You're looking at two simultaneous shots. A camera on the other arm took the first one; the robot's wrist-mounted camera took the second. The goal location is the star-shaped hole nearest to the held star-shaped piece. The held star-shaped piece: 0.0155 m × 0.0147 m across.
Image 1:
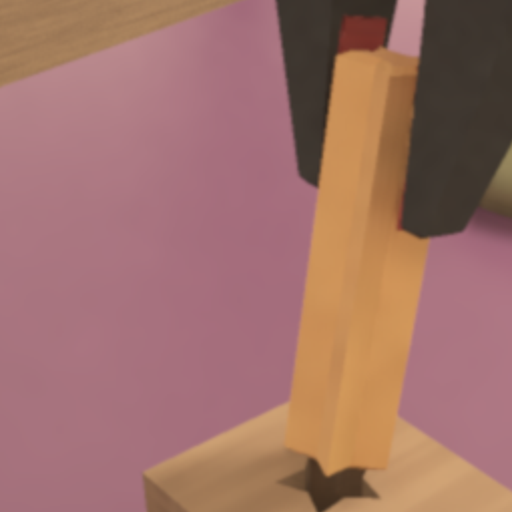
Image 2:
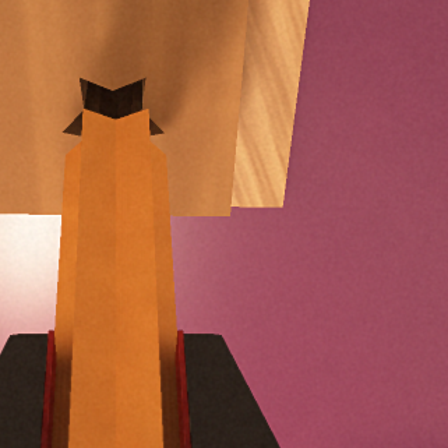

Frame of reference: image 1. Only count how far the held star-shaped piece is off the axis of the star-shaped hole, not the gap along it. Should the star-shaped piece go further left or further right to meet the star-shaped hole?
left
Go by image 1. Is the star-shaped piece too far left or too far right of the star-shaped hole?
right
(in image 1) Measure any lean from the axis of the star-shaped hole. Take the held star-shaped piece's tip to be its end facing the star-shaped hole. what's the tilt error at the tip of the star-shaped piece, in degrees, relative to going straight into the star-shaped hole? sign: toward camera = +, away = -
+9°
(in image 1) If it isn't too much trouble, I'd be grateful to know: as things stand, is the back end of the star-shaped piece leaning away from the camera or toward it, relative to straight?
Away
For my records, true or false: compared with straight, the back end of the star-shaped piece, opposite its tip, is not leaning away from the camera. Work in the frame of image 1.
False
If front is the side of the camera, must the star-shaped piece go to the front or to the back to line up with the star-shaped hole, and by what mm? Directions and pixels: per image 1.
To the front, 1.5 mm.
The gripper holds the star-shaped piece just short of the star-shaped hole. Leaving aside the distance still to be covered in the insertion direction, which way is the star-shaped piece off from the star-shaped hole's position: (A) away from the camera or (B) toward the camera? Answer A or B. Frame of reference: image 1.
A
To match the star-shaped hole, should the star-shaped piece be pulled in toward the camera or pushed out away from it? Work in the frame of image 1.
Pulled in
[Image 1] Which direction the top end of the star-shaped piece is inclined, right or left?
It is inclined to the right.
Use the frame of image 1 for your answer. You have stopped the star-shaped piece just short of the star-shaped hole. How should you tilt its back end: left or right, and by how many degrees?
Left, 7°
